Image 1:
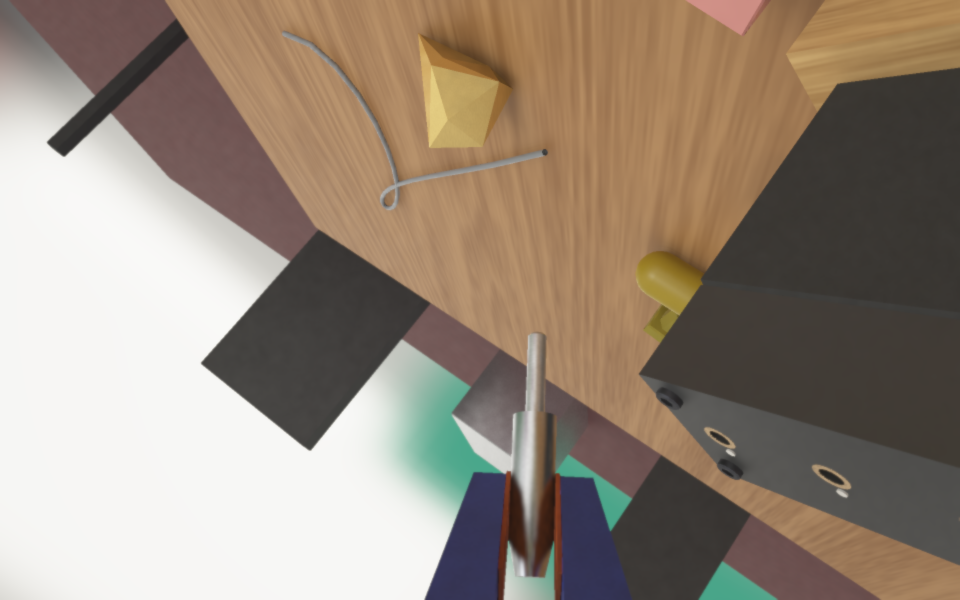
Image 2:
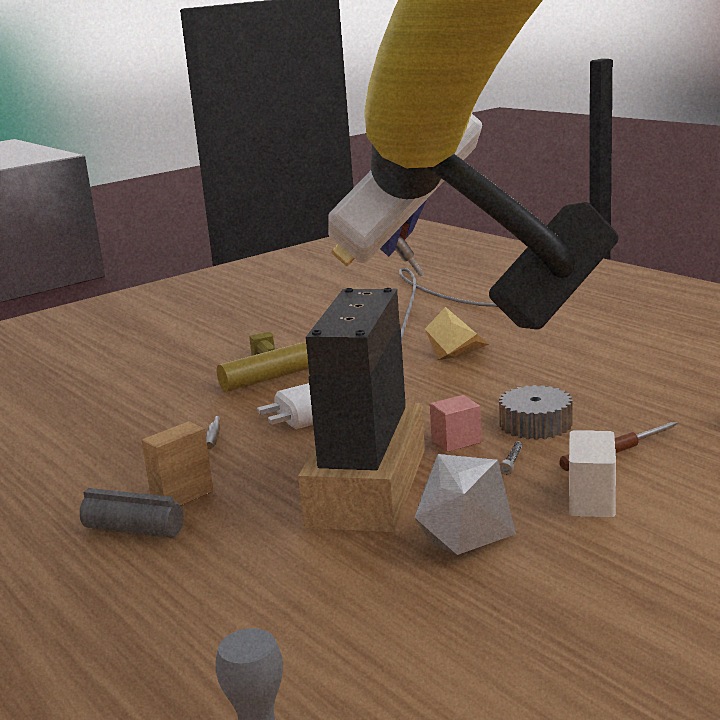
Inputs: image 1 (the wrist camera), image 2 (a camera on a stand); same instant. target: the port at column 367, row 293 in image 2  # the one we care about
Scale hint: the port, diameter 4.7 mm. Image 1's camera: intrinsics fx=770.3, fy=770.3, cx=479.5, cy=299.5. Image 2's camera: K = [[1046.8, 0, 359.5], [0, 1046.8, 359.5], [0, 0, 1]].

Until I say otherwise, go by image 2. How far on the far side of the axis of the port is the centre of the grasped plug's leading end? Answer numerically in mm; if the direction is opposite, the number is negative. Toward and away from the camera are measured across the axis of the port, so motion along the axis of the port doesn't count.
21

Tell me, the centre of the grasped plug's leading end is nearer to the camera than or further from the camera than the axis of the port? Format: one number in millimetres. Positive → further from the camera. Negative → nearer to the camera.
21

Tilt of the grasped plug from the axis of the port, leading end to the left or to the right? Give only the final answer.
right

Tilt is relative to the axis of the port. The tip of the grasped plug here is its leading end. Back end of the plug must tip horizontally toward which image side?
Right

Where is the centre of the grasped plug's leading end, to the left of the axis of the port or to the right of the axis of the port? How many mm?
right, 37 mm

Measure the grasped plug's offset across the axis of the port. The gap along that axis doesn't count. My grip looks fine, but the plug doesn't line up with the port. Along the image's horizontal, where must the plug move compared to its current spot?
To the left of it.

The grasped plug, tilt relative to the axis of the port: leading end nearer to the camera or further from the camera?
further
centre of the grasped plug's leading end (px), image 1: (537, 333)
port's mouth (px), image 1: (719, 437)
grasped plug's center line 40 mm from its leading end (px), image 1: (531, 526)
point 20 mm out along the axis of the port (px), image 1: (667, 519)
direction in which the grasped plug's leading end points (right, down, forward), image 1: [0.06, -0.93, 0.36]
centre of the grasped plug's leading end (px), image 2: (421, 275)
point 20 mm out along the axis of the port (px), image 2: (364, 264)
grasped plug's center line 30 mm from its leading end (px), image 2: (399, 243)
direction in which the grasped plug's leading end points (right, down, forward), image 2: [0.53, 0.64, 0.56]
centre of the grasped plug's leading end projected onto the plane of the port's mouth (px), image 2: (422, 280)
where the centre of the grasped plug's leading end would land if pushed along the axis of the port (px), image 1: (548, 319)

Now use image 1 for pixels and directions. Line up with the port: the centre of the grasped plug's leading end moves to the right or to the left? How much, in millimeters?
right, 43 mm

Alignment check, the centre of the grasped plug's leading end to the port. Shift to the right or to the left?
right
